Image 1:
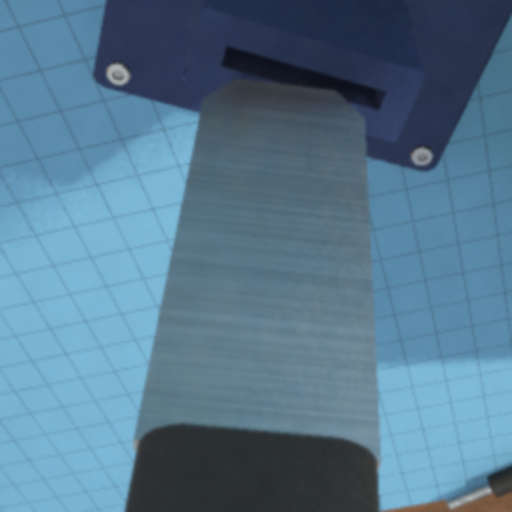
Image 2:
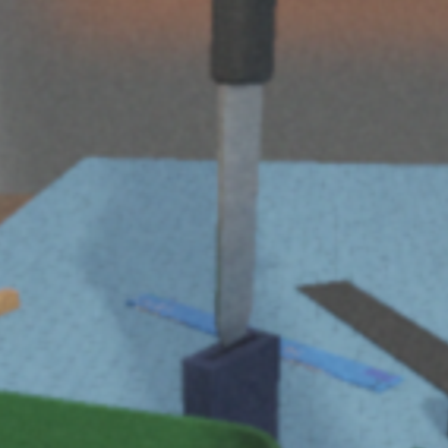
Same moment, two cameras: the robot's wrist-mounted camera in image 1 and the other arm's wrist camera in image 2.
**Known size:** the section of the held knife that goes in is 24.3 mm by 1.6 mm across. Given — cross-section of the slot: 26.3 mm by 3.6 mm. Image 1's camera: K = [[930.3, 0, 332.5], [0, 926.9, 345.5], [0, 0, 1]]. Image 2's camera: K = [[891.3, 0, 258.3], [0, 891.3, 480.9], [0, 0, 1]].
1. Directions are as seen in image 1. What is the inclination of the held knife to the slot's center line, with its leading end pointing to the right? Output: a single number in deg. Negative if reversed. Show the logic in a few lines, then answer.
Leading end at (286, 86)
50 mm back along its center line: (270, 292)
If it were straight, that would be at (293, 299)
The difference has a component of 22.9 px to the left
At about 8.46 px/mm, that's 22.9 / 8.46 = 2.7 mm
Its rear end leans asin(2.7 / 50) = 3° that way, so its leading end points to the right
Answer: 3
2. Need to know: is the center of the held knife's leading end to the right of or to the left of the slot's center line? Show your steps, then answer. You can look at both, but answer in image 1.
Leading end at (286, 86), slot at (305, 79)
Gap along the axis ≈ 1.2 mm
Pushed straight in, it lands at (285, 83)
Its miss has a component of 19.4 px to the left
Scale that way ≈ 6.35 px/mm
Offset = 19.4 / 6.35 = 3.1 mm
Answer: left
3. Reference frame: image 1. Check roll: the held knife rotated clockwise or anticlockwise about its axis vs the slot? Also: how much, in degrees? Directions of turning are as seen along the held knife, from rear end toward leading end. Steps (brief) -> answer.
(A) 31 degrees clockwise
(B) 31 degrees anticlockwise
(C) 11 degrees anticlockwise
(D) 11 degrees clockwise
Across its leading end, its midline runs from (236, 80) to (335, 93)
Matched to the slot, that would run from (238, 72) to (332, 101)
So it's rolled about 11° anticlockwise
Answer: C
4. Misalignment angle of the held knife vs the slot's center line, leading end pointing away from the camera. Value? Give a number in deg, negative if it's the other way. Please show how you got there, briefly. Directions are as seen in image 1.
If it were straight, the held knife would be seen about 29° from end-on
It's seen about 28° from end-on
Its rear end leans 29 - 28 = 1° nearer to the camera, so its leading end points further from the camera
Answer: 1
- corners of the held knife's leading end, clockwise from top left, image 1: (236, 78), (335, 90), (334, 95), (236, 83)
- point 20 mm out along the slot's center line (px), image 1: (309, 149)
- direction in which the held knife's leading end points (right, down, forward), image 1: [0.00, -0.69, 0.72]
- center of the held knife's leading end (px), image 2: (233, 340)
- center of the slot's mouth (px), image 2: (232, 347)
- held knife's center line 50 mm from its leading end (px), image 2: (239, 176)
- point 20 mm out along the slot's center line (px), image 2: (231, 286)
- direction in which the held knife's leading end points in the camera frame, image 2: [-0.04, 0.89, 0.46]
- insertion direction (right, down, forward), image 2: [-0.01, 0.86, 0.50]
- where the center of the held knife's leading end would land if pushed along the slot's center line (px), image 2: (233, 343)
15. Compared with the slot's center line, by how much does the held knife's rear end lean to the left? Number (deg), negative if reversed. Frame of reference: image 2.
-2
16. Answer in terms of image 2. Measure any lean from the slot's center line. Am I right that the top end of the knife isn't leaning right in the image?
No
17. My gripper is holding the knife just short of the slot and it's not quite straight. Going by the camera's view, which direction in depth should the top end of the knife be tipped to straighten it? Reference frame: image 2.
Toward the camera
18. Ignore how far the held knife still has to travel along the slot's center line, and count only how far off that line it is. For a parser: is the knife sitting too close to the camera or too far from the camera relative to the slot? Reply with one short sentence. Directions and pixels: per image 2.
It is too far from the camera.
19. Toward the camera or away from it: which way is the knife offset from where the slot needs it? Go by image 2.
Away
